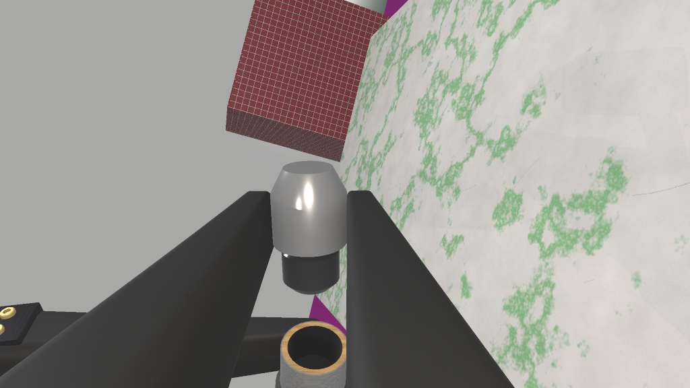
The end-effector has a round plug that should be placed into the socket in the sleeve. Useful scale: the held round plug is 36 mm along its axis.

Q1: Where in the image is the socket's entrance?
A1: [315, 346]

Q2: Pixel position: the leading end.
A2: [311, 284]

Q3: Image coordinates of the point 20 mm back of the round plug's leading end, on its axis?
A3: [309, 221]

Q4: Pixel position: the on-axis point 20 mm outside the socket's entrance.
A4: [318, 299]

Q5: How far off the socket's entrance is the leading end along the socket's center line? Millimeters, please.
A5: 22.6 mm

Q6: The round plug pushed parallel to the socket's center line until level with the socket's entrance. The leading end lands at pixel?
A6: [308, 338]

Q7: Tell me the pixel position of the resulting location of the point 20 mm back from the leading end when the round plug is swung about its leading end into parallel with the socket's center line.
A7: [314, 228]

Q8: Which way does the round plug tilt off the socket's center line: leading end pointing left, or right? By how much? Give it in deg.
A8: 4 degrees right

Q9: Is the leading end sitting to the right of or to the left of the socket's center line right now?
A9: left

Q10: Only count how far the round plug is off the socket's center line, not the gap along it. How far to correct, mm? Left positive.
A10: -2.2 mm

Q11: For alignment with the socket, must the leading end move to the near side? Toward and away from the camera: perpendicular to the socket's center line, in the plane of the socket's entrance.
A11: yes

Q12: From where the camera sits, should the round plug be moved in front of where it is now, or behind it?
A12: in front

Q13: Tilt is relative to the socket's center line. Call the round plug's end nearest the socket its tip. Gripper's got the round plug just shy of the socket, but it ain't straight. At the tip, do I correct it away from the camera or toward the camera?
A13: Away

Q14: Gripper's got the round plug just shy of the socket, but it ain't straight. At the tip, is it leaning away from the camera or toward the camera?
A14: Toward
